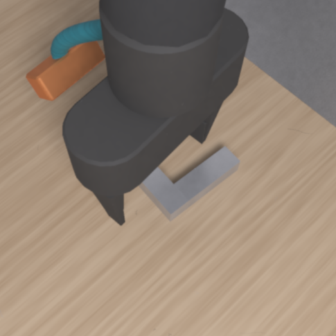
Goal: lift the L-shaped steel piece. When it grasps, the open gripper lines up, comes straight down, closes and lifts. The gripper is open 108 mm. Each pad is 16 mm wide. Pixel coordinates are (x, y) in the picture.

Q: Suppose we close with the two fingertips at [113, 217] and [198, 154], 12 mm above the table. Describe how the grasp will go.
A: It's held firmly, and lifts cleanly.
